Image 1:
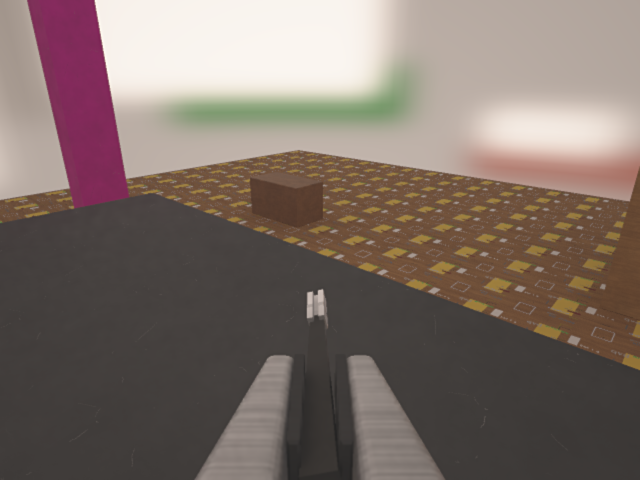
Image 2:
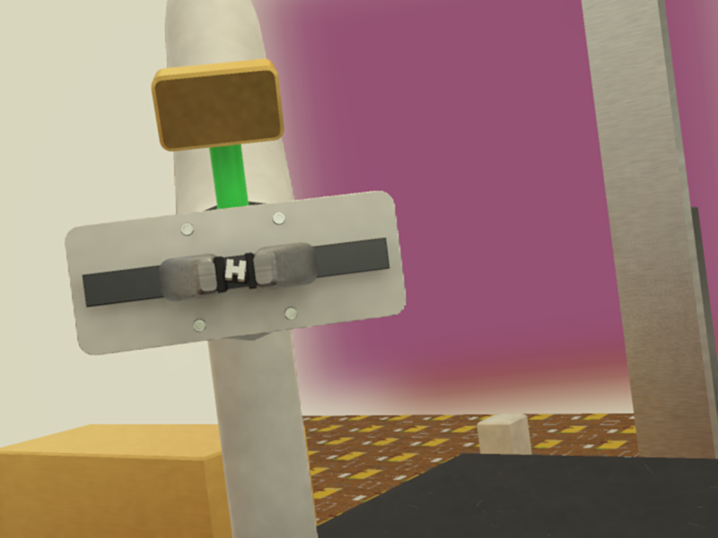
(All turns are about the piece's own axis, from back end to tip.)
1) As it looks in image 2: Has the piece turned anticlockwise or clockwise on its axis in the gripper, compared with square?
clockwise

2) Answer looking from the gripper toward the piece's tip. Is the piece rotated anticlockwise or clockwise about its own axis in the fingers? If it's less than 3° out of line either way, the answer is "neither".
anticlockwise

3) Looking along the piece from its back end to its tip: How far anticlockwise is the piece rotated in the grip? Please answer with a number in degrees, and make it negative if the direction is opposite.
+13
